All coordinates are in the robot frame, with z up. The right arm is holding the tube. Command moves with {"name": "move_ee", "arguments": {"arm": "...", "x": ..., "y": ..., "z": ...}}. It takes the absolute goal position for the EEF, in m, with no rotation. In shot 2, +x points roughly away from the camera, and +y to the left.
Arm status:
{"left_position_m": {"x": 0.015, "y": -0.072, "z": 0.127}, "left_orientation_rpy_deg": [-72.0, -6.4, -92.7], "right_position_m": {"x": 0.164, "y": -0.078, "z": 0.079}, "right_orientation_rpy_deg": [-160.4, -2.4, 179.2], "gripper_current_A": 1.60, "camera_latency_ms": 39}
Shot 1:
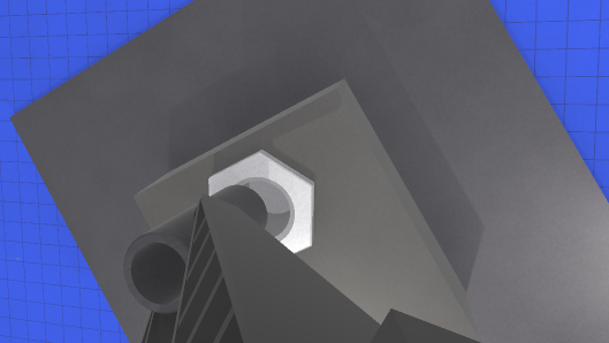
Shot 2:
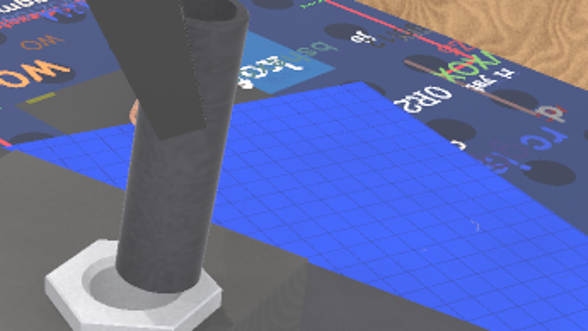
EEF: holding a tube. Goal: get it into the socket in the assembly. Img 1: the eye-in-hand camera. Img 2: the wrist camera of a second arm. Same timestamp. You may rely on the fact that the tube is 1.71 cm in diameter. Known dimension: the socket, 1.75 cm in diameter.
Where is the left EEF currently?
{"x": 0.015, "y": -0.072, "z": 0.127}

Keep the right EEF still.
{"name": "move_ee", "arguments": {"arm": "right", "x": 0.164, "y": -0.078, "z": 0.079}}

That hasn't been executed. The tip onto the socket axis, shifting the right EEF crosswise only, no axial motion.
{"name": "move_ee", "arguments": {"arm": "right", "x": 0.161, "y": -0.073, "z": 0.079}}
